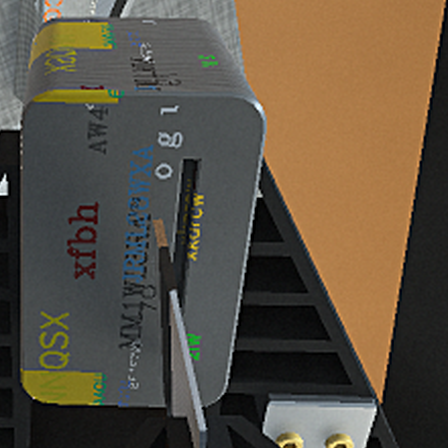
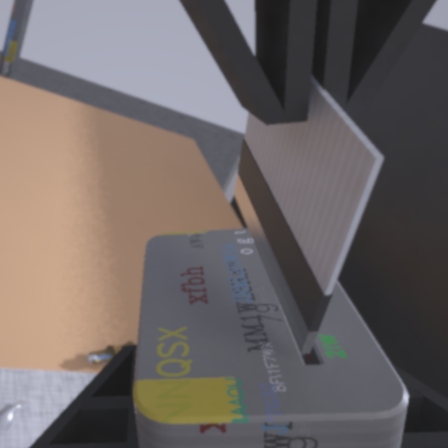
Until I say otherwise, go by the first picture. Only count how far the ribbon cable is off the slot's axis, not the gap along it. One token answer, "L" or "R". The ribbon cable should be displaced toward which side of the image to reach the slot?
R
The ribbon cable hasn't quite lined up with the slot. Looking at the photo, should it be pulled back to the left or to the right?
It should be pulled back to the right.
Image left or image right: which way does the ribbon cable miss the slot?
Image left
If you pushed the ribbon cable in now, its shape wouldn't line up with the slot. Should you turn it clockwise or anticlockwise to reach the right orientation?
Turn it clockwise.
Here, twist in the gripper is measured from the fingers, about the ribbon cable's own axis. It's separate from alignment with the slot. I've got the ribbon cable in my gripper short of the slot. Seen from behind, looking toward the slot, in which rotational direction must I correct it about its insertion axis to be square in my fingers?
Clockwise
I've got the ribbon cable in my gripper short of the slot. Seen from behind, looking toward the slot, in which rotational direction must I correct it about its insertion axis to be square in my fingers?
Clockwise
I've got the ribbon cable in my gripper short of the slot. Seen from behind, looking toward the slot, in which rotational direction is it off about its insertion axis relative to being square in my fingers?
Counter-clockwise
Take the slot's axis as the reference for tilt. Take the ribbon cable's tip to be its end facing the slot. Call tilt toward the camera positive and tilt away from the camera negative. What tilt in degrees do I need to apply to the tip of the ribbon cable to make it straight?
-18.5°
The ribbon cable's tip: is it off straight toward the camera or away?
Toward, by 18.5°.
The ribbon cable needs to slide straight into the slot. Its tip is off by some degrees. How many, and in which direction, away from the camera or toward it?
18.5 degrees, toward the camera.
